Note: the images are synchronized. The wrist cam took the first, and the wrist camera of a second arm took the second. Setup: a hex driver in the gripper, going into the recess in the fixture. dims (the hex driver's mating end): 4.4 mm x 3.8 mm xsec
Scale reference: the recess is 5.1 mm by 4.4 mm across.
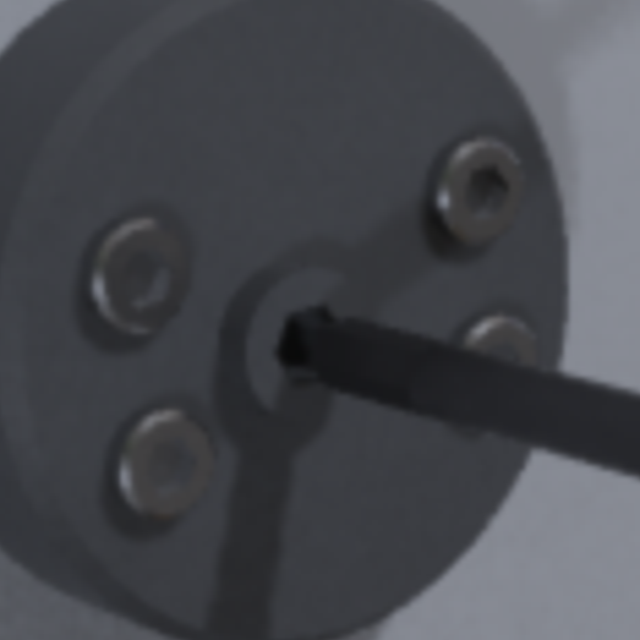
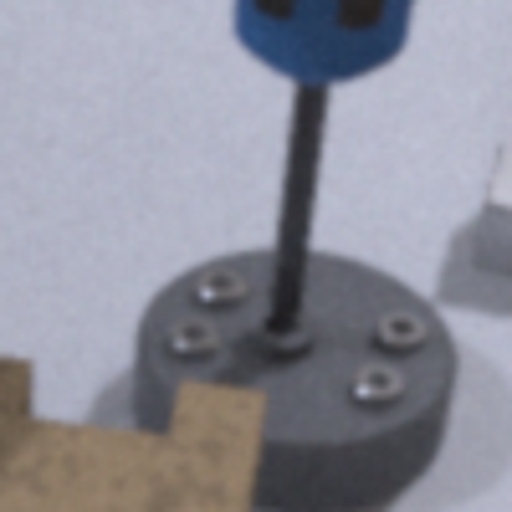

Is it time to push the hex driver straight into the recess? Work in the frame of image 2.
Yes. It's lined up and straight, so push it straight in.
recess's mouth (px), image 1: (311, 346)
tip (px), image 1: (336, 352)
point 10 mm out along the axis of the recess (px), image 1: (413, 374)
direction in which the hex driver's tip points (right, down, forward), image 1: [-0.67, -0.22, 0.71]
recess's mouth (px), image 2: (281, 324)
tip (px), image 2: (283, 309)
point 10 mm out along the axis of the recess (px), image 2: (288, 262)
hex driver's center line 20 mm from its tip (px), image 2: (300, 183)
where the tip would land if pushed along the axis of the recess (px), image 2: (282, 324)
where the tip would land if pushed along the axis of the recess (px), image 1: (312, 345)
